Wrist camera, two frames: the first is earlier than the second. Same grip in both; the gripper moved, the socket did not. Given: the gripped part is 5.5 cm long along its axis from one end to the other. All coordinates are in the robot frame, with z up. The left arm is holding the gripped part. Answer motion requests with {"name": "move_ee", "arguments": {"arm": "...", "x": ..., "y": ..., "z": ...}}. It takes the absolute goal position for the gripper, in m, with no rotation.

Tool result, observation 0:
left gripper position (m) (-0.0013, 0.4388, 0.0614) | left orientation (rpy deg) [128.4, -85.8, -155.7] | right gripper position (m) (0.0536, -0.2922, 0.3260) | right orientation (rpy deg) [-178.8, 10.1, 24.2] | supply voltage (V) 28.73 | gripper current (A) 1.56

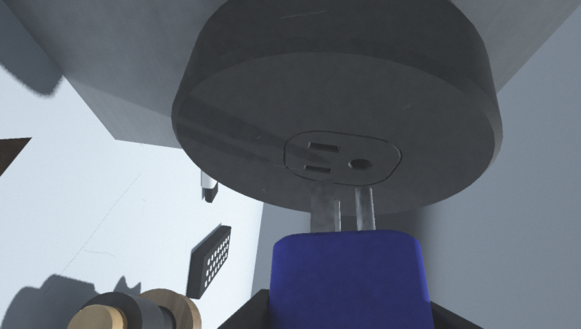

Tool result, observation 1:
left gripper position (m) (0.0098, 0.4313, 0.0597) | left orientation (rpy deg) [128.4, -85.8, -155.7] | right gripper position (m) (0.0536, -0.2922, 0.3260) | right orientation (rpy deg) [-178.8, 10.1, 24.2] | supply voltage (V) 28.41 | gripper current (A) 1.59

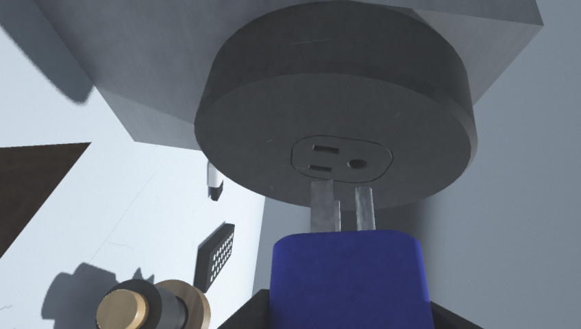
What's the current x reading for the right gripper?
0.0536 m
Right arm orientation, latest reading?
[-178.8, 10.1, 24.2]
